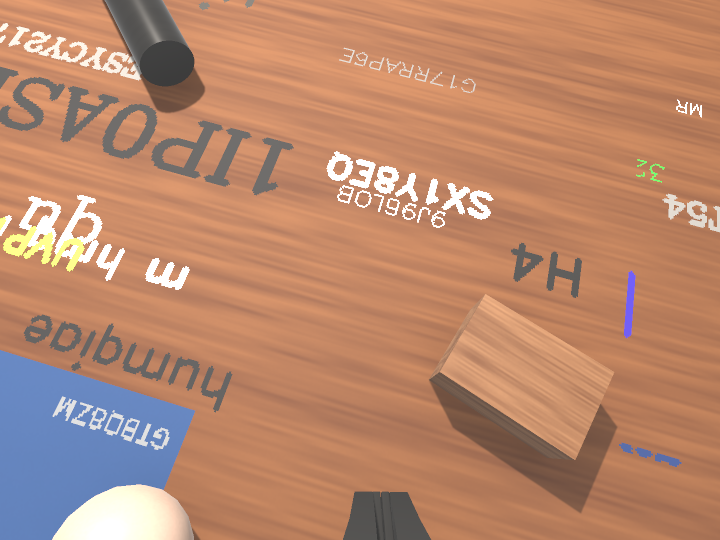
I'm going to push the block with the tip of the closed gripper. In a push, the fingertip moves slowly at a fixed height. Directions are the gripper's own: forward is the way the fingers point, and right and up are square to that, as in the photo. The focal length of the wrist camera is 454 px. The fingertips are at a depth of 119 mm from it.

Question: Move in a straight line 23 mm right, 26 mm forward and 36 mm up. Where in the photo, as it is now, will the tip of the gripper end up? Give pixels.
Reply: (457, 339)

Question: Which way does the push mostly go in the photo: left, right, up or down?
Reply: up

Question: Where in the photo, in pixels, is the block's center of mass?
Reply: (516, 376)

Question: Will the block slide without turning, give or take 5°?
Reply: No
